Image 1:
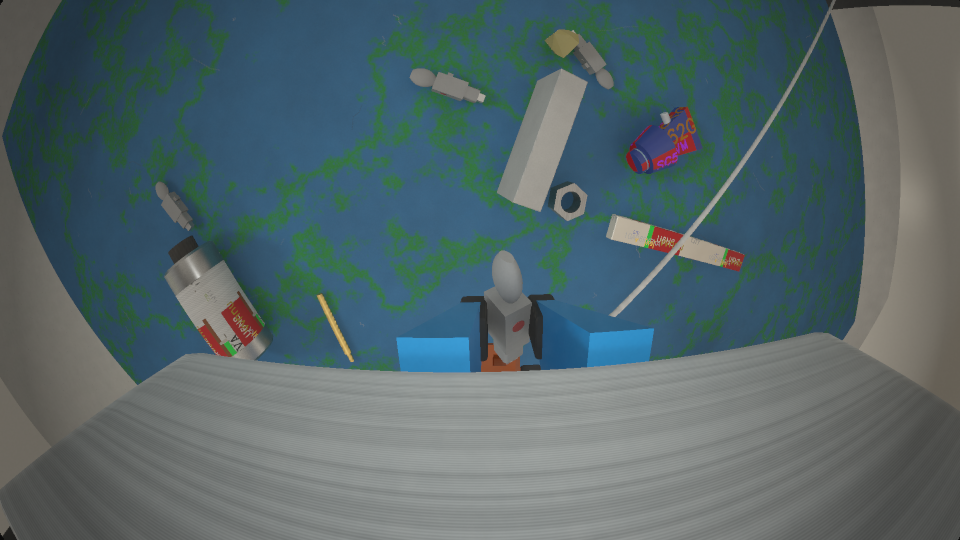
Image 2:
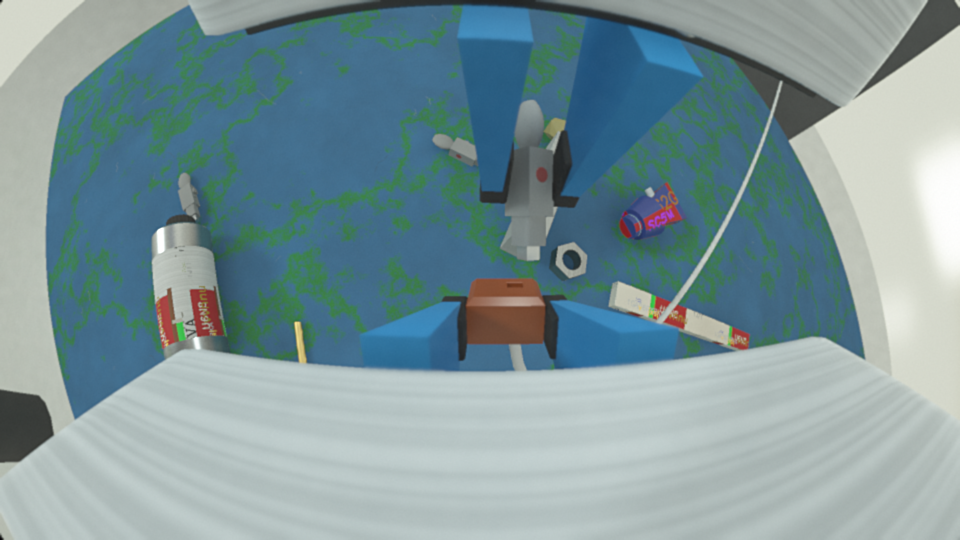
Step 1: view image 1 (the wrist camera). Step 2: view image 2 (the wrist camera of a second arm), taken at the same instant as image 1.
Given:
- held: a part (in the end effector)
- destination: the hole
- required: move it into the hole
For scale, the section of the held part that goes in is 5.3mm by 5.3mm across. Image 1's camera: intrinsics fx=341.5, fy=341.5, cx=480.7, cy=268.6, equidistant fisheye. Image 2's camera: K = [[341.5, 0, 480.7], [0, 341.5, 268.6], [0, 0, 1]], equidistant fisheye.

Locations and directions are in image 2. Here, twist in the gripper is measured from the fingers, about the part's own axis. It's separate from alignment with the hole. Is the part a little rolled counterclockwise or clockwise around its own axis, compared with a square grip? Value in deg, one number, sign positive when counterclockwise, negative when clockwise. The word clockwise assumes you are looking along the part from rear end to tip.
31

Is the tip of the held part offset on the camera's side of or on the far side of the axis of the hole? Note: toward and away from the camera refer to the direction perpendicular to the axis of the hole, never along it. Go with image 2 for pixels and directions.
camera's side

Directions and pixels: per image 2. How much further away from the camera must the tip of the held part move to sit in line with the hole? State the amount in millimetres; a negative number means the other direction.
3

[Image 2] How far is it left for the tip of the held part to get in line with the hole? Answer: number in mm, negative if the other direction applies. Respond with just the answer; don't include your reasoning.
4

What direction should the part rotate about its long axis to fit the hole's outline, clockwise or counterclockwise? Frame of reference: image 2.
clockwise

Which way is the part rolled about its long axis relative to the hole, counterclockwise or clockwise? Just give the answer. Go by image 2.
counterclockwise

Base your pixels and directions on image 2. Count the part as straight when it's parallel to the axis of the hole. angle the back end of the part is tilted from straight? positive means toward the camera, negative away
-8°

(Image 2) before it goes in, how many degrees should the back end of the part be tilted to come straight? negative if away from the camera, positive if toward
+8°
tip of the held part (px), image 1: [508, 357]
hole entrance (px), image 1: [499, 359]
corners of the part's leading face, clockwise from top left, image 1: [499, 355], [510, 349], [517, 358], [506, 365]
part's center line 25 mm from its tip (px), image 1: [507, 319]
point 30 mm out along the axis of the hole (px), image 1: [495, 325]
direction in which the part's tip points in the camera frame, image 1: [0.07, 0.73, 0.68]
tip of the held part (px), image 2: [528, 259]
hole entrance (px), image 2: [514, 284]
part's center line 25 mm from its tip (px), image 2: [529, 184]
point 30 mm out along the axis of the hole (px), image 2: [515, 199]
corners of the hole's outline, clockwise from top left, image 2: [506, 282], [522, 282], [523, 287], [507, 287]
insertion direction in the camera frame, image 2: [0.02, 0.96, 0.28]
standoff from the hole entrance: 10 mm
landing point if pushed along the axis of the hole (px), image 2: [527, 288]
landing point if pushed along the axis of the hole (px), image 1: [509, 367]
